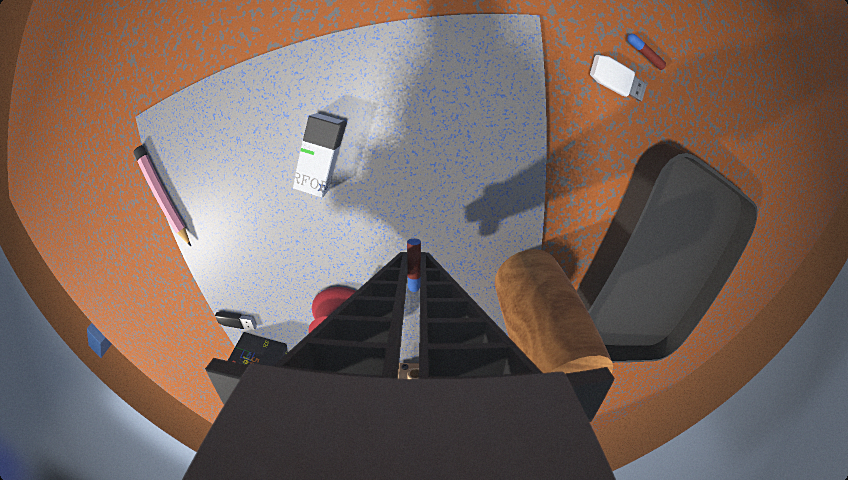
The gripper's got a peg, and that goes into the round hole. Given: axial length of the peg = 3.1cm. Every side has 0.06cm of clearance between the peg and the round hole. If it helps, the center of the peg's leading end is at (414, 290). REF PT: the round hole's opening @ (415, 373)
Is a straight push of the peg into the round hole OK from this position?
Yes. It's lined up and straight, so guide it straight in.
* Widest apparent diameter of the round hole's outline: 11 px
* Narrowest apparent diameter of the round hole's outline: 9 px
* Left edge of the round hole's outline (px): (409, 373)
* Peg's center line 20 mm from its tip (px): (414, 260)
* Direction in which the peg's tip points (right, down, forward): [-0.01, 0.87, 0.49]
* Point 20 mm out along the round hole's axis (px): (415, 356)
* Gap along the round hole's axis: 0.0779 m
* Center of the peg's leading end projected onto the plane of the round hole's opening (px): (414, 373)
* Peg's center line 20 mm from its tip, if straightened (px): (414, 260)
